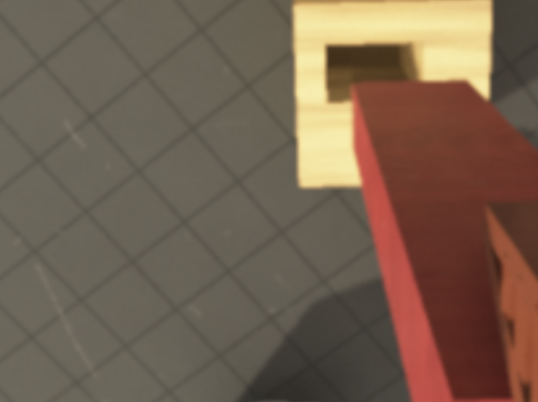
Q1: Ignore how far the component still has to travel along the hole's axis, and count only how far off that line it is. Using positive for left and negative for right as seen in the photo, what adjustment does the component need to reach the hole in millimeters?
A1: +3 mm
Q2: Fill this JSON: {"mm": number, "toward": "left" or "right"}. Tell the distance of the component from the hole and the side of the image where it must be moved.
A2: {"mm": 3, "toward": "left"}
